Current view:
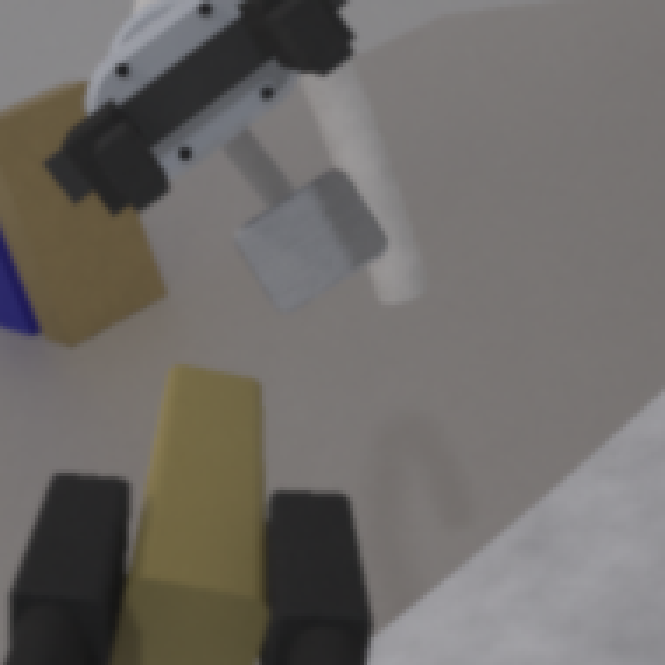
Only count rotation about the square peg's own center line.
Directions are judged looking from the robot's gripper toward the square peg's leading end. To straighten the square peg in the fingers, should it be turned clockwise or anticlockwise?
Anticlockwise
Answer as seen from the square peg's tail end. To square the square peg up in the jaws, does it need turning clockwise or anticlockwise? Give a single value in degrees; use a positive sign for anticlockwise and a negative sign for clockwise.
7
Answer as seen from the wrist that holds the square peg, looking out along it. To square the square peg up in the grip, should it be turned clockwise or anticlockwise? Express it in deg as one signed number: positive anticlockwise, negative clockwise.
7
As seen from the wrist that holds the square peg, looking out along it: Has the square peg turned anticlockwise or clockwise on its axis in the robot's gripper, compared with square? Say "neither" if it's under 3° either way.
Clockwise
